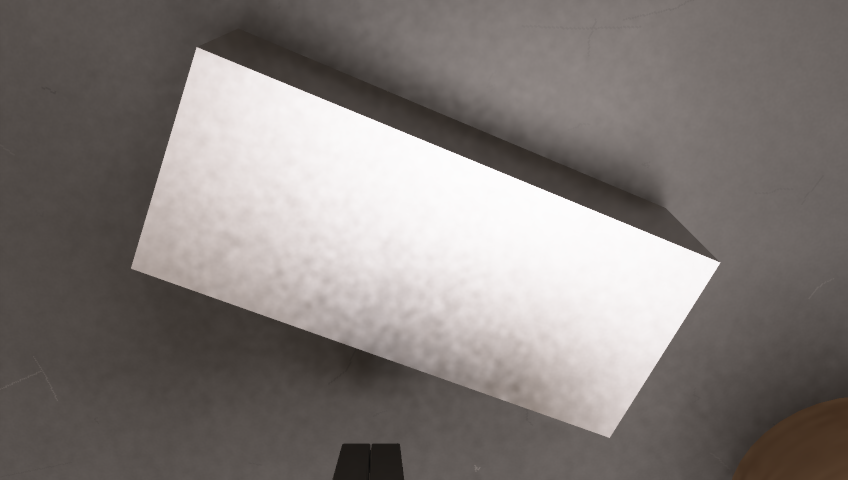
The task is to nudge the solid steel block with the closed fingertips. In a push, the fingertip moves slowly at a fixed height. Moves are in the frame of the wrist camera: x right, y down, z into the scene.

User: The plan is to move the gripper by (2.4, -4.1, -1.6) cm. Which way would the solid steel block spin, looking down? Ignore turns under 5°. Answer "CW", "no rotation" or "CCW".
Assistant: CCW

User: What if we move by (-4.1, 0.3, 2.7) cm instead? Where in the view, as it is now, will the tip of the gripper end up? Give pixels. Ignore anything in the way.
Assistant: (234, 445)
